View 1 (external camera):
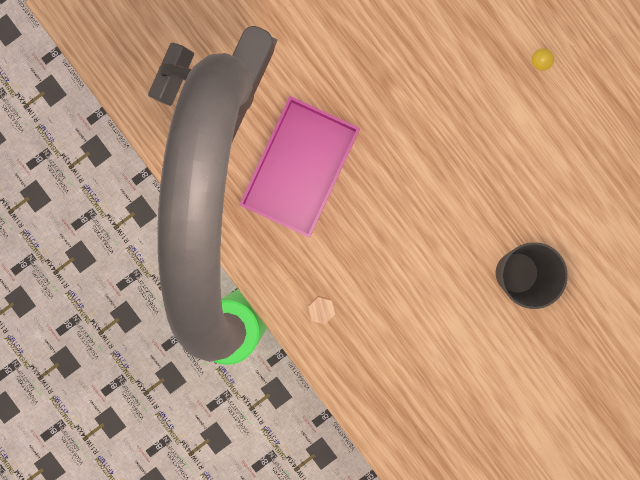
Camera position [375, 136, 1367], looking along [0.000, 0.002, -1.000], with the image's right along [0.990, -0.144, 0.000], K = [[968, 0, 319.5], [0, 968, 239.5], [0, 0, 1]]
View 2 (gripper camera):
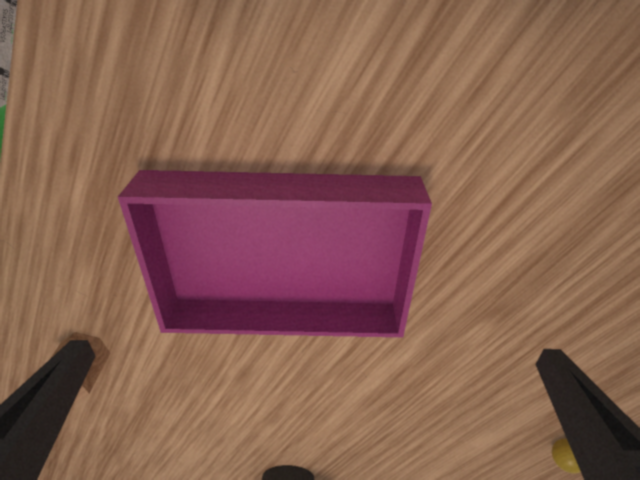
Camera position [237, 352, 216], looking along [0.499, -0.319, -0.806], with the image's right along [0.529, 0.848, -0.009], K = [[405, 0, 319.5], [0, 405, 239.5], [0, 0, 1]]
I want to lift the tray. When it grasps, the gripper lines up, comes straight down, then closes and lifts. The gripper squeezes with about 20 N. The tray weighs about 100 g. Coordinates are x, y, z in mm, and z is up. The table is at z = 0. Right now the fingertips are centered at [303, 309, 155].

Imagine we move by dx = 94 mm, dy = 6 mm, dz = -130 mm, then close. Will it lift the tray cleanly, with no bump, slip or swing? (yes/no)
yes
